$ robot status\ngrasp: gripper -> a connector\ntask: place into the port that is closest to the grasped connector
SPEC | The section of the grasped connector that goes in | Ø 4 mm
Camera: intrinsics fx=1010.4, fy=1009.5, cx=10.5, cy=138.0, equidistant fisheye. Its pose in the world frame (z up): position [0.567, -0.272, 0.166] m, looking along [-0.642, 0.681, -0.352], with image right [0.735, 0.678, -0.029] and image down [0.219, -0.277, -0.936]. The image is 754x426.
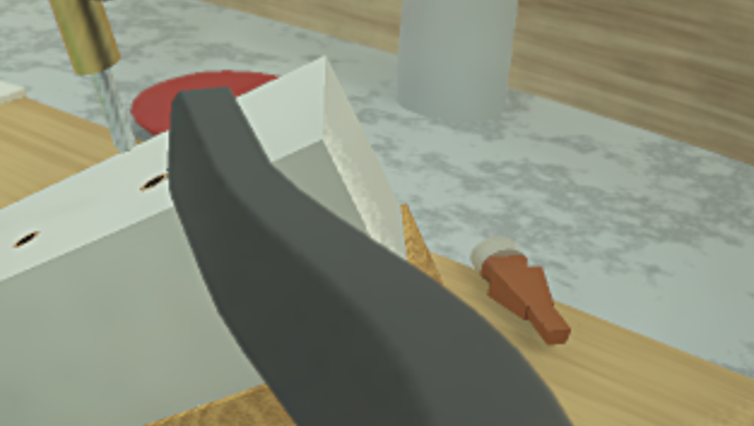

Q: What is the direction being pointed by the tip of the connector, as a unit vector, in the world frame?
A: [0.22, 0.23, -0.95]

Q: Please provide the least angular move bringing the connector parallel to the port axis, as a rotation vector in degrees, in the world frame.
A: [1, -15, -3]

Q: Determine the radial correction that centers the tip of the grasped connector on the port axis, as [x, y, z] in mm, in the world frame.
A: [0.6, 1.1, 0.6]

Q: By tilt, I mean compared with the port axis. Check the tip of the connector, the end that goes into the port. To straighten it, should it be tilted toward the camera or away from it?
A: Toward the camera

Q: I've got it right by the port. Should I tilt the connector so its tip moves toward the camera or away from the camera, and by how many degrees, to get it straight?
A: Tip toward the camera, 10.9°

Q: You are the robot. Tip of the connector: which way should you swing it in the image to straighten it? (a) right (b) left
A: a

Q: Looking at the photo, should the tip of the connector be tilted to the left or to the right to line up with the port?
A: To the right.

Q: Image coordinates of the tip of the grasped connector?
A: (126, 148)

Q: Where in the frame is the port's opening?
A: (154, 182)

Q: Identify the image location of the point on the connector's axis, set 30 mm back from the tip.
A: (76, 5)

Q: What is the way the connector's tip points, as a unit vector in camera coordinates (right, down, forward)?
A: [0.34, 0.87, 0.35]

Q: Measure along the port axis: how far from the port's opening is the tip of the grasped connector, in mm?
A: 8.5 mm

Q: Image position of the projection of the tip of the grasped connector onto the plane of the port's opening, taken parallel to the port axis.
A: (148, 186)

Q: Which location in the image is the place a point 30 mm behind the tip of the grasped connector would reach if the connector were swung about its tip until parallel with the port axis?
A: (47, 13)
